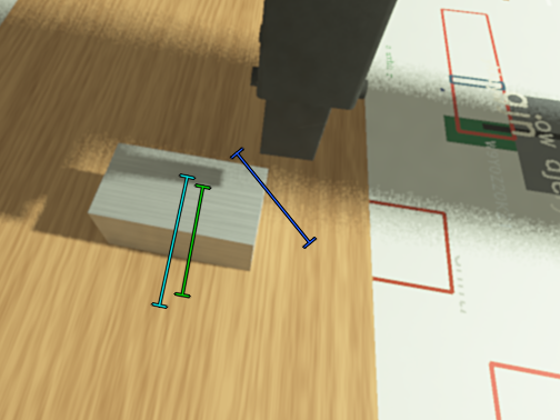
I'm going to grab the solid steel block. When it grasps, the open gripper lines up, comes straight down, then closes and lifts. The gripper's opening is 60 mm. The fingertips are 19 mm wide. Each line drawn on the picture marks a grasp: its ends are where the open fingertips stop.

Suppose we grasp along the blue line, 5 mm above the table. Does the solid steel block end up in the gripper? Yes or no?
No
